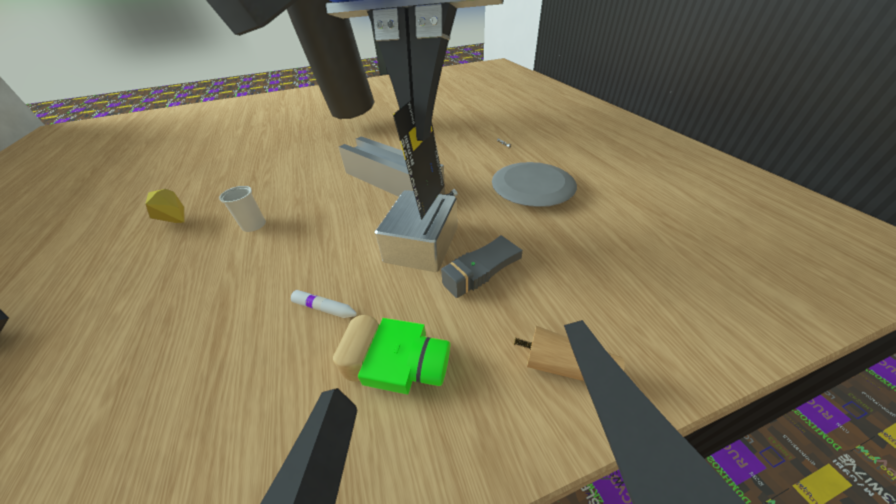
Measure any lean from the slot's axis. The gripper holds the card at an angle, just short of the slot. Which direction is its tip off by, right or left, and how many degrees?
Right, 7 degrees
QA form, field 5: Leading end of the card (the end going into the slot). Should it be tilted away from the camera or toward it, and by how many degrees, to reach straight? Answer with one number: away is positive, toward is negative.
3°
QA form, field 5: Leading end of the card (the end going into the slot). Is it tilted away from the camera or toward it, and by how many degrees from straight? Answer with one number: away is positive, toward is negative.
-3°
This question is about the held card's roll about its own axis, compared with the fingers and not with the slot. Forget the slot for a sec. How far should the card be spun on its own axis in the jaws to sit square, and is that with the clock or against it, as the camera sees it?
3 degrees against the clock
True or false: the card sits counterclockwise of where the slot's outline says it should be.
False.
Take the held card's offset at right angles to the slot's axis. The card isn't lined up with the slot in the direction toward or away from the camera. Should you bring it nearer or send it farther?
Nearer
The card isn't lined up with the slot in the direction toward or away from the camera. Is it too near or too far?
Too far
